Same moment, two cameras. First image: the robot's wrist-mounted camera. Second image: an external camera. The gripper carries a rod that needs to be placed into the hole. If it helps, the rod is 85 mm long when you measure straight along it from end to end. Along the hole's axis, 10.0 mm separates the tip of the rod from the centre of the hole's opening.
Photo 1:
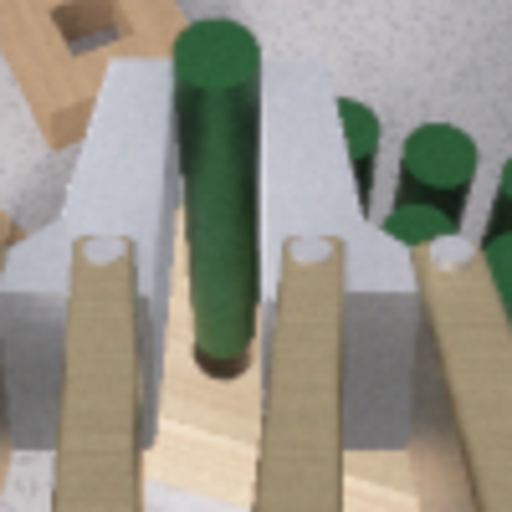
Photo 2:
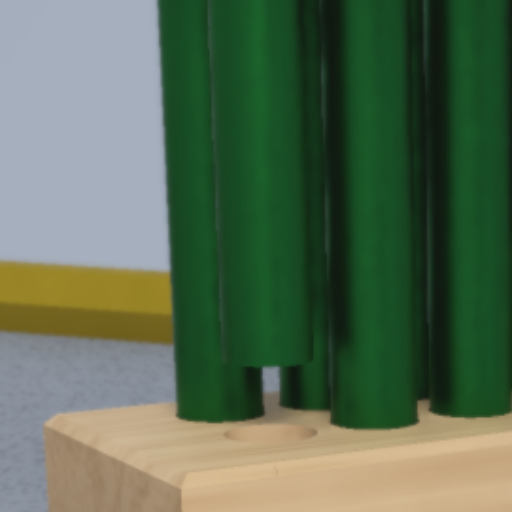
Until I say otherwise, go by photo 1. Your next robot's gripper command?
It's lined up and straight, so guide it straight in.
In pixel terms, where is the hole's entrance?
[224, 349]
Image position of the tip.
[224, 326]
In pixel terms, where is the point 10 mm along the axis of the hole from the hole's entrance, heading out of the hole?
[223, 327]
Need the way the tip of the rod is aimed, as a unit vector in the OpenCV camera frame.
[0.00, 0.63, 0.78]
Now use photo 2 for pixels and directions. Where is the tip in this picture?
[268, 359]
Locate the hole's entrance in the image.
[270, 433]
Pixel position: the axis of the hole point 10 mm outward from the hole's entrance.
[268, 359]
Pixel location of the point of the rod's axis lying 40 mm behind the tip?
[257, 48]
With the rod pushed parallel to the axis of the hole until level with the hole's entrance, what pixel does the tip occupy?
[270, 433]
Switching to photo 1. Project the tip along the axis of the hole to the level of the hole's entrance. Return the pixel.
[225, 349]
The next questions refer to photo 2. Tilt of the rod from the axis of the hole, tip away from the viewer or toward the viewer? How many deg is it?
0 degrees
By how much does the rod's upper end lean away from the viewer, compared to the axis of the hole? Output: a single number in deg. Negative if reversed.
0
